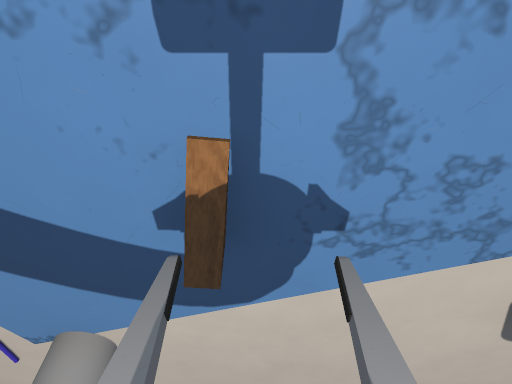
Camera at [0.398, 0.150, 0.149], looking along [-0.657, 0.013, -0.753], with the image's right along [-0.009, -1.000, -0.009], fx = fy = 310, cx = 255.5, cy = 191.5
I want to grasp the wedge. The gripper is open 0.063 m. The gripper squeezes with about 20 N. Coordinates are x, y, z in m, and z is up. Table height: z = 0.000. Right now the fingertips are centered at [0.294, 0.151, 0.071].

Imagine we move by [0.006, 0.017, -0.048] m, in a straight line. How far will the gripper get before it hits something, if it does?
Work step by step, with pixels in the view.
Path of the gripper's tip: [258, 259] to [226, 175]
Height above the table: 0.071 m to 0.023 m
Nothing is in the way.
Answer: All the way

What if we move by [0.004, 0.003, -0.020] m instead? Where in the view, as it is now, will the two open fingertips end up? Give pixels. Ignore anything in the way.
[182, 216] and [322, 217]

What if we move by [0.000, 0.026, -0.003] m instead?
[120, 253] and [271, 254]
